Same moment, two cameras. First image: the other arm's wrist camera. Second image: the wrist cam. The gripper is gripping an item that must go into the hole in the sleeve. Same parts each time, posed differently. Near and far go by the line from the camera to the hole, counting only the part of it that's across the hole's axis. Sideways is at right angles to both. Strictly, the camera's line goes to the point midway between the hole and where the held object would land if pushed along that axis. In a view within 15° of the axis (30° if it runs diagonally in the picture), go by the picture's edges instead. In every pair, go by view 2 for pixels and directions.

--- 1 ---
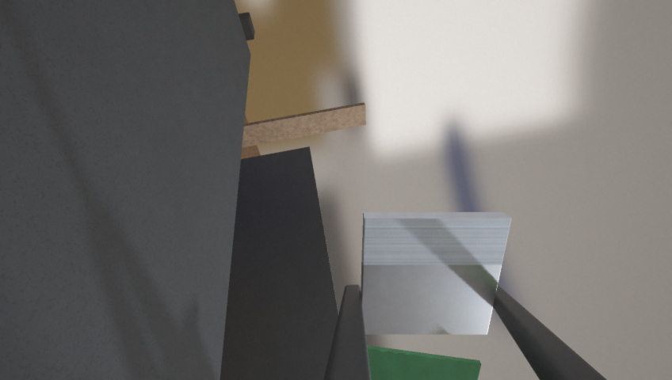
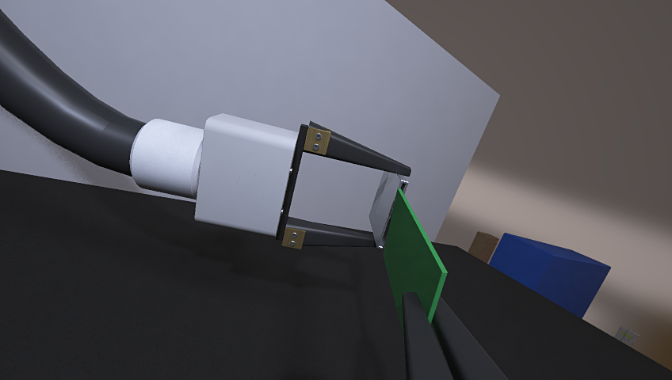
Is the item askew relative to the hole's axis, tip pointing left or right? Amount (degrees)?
right, 1 degree
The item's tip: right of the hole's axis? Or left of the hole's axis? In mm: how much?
left, 2.5 mm
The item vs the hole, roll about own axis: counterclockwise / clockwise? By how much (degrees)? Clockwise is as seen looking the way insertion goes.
counterclockwise, 8 degrees
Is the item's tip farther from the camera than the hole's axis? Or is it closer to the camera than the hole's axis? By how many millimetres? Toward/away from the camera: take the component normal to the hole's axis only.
closer, 1.5 mm
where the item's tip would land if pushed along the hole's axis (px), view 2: [388, 216]

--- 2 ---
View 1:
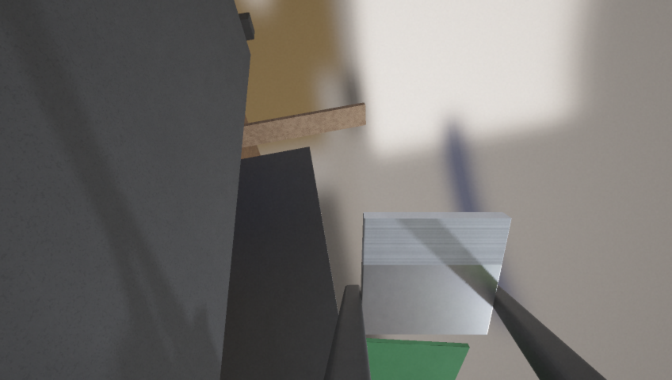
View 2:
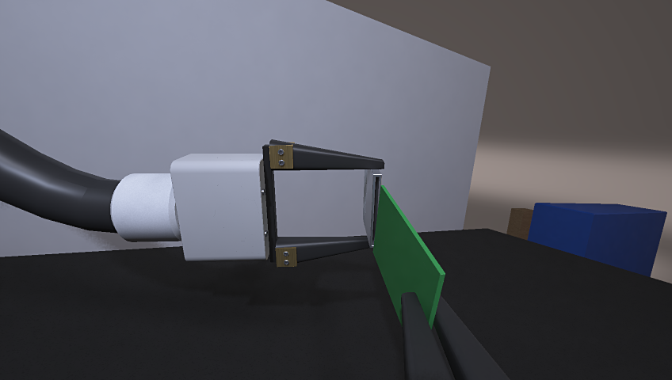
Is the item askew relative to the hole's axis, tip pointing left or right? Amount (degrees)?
left, 4 degrees
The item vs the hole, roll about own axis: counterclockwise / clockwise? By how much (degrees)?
clockwise, 2 degrees
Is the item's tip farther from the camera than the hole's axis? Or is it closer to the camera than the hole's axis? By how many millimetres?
farther, 2.7 mm
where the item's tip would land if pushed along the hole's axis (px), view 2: [376, 215]

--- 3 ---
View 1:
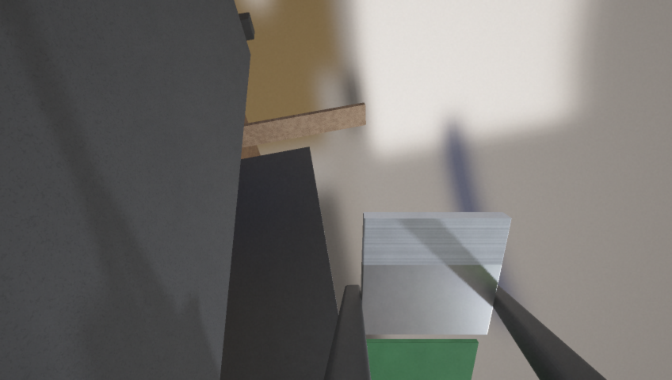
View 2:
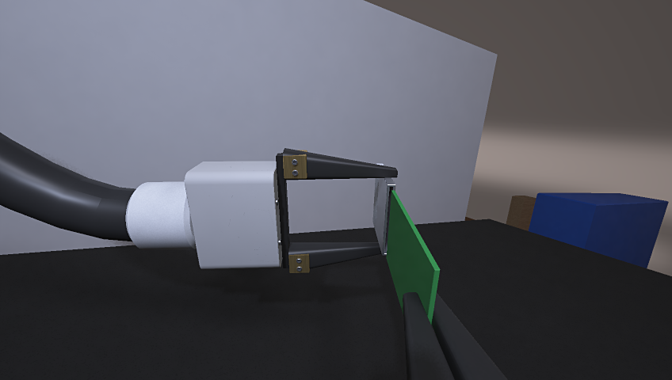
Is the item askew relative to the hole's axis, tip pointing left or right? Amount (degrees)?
0 degrees
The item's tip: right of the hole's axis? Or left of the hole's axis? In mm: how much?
0.0 mm
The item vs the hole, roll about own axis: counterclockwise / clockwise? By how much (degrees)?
0 degrees
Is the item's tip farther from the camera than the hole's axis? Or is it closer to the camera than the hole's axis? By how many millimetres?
0.0 mm
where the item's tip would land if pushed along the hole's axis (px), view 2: [388, 221]

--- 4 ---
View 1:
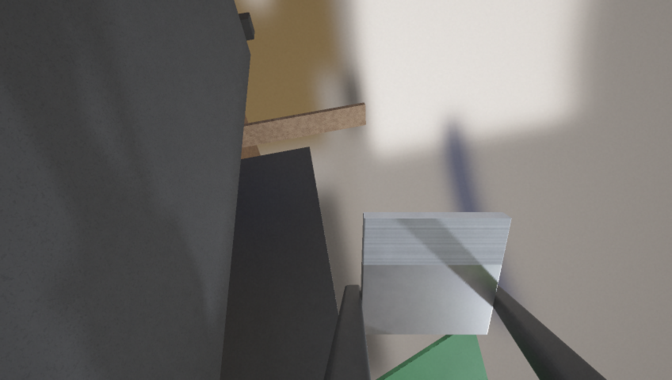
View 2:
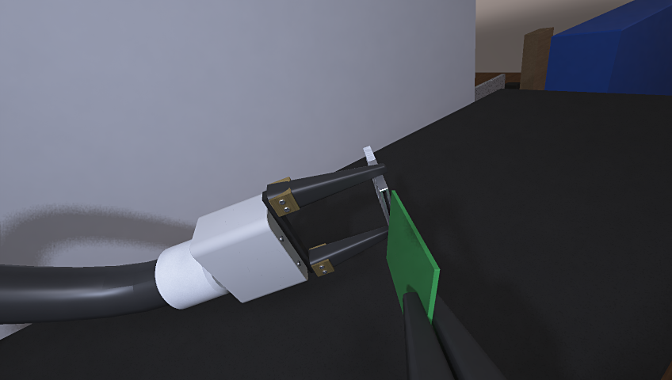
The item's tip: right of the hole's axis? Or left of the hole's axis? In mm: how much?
left, 3.1 mm
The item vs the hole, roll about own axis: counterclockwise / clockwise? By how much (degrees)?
clockwise, 20 degrees
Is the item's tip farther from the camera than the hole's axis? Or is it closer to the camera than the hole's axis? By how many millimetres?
closer, 2.0 mm
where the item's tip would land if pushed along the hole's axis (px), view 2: [387, 217]

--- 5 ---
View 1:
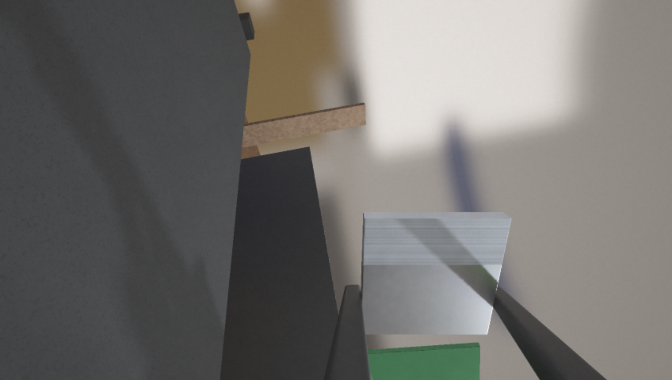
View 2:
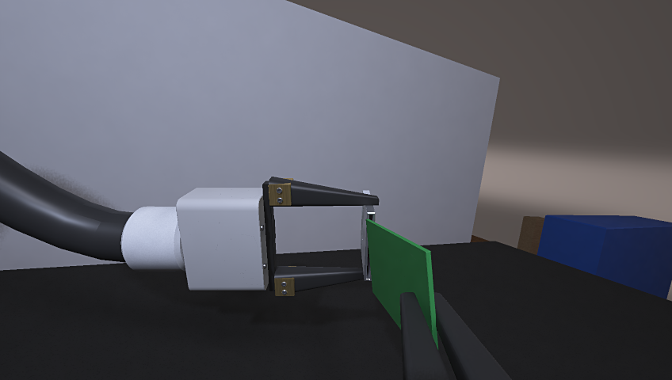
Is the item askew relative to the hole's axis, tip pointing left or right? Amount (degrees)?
left, 14 degrees
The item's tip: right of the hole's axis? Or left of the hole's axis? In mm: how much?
left, 0.1 mm
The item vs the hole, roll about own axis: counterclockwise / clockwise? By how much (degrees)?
counterclockwise, 5 degrees
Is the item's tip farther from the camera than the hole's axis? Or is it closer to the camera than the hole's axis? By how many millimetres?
0.0 mm
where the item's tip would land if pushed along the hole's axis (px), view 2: [369, 248]

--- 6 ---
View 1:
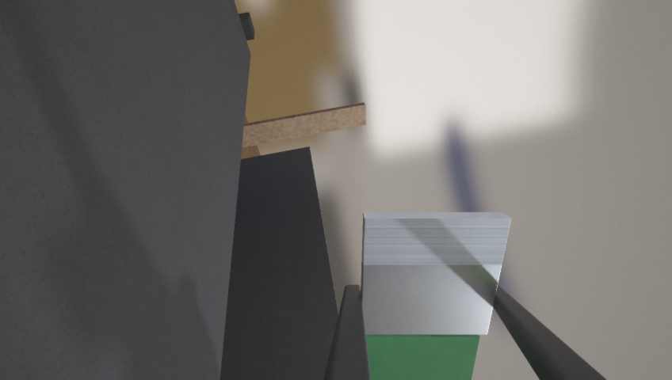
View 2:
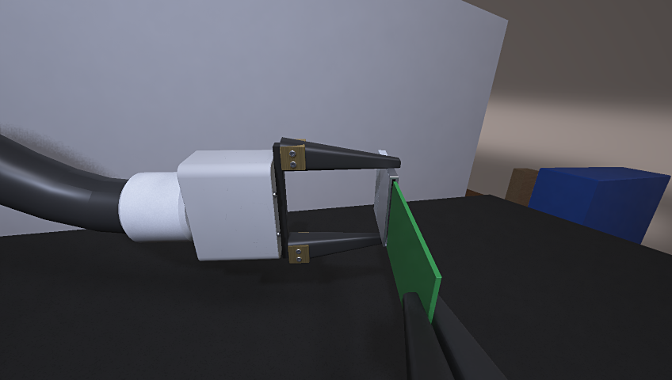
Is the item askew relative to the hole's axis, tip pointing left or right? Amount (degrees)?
0 degrees
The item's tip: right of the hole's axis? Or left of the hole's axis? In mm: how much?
0.0 mm
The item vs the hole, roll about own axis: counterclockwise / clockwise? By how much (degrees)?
0 degrees
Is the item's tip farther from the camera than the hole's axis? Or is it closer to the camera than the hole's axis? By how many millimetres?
0.0 mm
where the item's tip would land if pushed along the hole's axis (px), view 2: [390, 214]
